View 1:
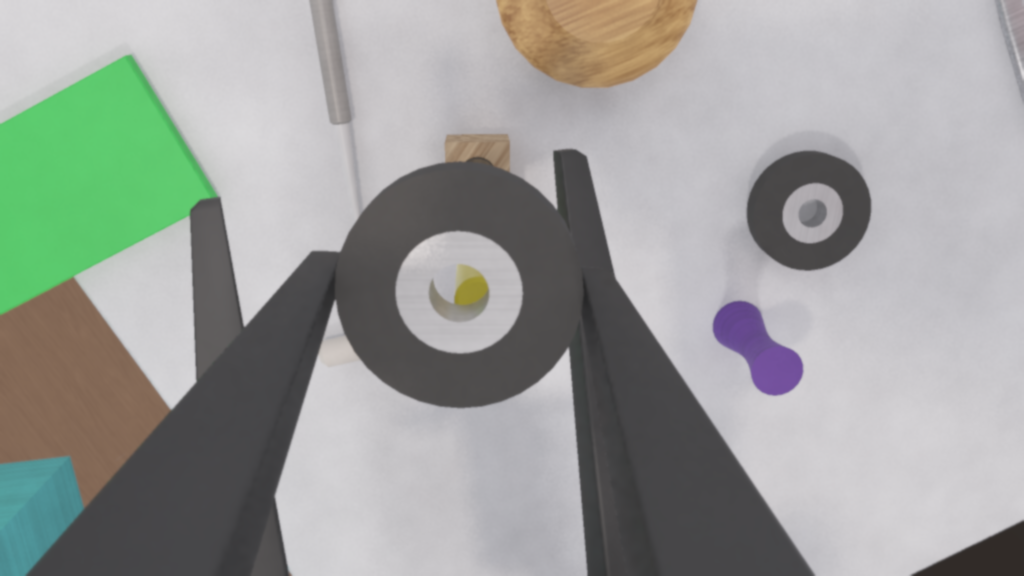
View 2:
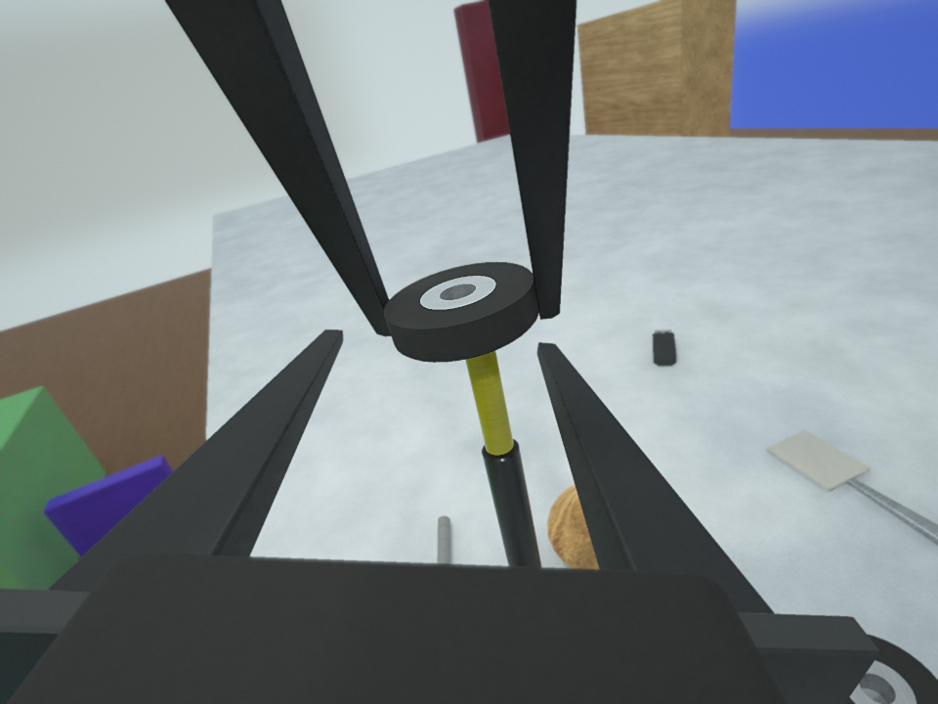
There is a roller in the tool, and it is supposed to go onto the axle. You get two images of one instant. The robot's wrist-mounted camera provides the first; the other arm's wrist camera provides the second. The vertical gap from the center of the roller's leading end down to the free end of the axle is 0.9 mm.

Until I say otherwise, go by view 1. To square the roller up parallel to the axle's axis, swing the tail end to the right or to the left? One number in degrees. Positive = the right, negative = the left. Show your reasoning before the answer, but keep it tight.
Leading end at (462, 277)
10 mm back along its center line: (459, 292)
If it were straight, that would be at (461, 293)
The difference has a component of 2.0 px to the left
At about 5.81 px/mm, that's 2.0 / 5.81 = 0.3 mm
Its tail end leans asin(0.3 / 10) = 2° that way, so its leading end points to the right
Answer: 2
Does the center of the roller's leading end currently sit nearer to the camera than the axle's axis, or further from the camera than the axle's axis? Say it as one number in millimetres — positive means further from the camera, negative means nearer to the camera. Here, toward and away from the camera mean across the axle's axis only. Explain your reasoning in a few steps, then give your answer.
View 1: leading end at (462, 277), axle at (478, 301)
View 2: leading end at (466, 324), axle at (475, 333)
Let g be the gap along the axis, d the offset away from view 1's camera, and s the offset to the right in view 1
s ≈ -3.1 mm
In view 1 it looks -4.4 mm out along the axis: 0.29 g + 0.96 d + 0.03 s = -4.4
In view 2 it looks 3.1 mm out along the axis: 0.89 g - 0.44 d - 0.08 s = 3.1
Solving: g = 0.9 mm, d = -4.7 mm
Answer: -4.7
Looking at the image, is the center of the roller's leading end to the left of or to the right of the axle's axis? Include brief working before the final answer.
Leading end at (462, 277), axle at (478, 301)
Gap along the axis ≈ 0.9 mm
Pushed straight on, it lands at (462, 276)
Its miss has a component of 17.0 px to the left
Scale that way ≈ 5.43 px/mm
Offset = 17.0 / 5.43 = 3.1 mm
Answer: left
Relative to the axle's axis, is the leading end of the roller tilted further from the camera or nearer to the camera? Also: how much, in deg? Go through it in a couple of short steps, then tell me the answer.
If it were straight, the roller would be seen about 16° from end-on
It's seen about 16° from end-on
Its tail end leans 16 - 16 = 0°
Answer: 0°
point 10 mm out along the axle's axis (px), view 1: (478, 318)
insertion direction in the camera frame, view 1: [-0.04, -0.28, 0.96]
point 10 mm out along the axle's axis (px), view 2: (468, 300)
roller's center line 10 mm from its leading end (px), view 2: (457, 292)
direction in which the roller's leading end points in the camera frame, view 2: [0.23, 0.85, 0.47]
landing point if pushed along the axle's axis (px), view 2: (466, 326)
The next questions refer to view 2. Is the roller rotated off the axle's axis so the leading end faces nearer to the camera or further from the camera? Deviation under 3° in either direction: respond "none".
none
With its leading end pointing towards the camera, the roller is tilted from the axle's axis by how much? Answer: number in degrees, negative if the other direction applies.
0
